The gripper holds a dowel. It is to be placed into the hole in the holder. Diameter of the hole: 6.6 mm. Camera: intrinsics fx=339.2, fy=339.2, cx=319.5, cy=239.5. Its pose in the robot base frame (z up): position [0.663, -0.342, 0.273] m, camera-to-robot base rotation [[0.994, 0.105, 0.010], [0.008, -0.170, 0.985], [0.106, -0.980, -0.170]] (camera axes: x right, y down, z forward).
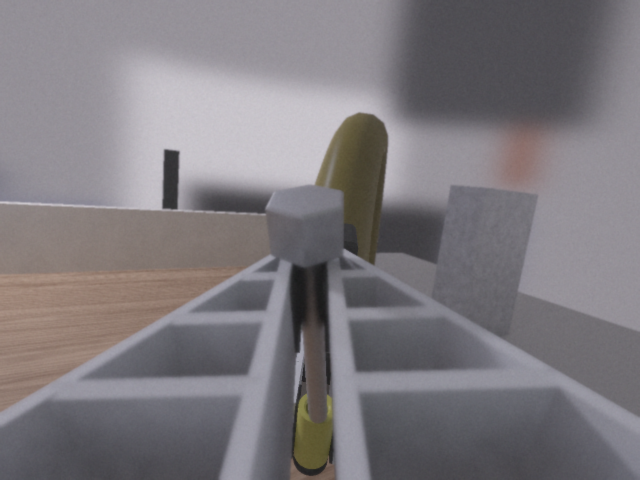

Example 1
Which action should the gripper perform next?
Tilt the dowel's rear end 7° right and 7° away from the camera, pivoting on its leading end. Move the dowel 0.6 mm left and 3.3 mm away from the camera. Then push it straight in.
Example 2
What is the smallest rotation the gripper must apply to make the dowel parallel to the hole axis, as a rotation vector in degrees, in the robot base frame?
[-6, 7, 2]
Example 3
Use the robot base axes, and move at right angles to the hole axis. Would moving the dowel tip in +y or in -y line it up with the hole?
+y
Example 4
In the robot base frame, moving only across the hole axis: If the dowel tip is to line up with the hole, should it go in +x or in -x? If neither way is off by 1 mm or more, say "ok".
ok
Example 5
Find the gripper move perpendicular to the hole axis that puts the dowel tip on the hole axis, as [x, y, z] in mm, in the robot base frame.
[-0.3, 3.2, 0.8]
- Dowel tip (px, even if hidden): [318, 415]
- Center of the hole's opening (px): [317, 406]
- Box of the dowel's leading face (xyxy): [311, 409, 325, 422]
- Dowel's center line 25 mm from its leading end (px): [314, 352]
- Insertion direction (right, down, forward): [-0.10, 0.91, 0.39]
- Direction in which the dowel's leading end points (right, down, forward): [0.03, 0.87, 0.49]
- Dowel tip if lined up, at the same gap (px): [317, 405]
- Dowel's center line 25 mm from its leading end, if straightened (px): [328, 344]
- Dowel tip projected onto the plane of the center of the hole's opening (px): [317, 416]
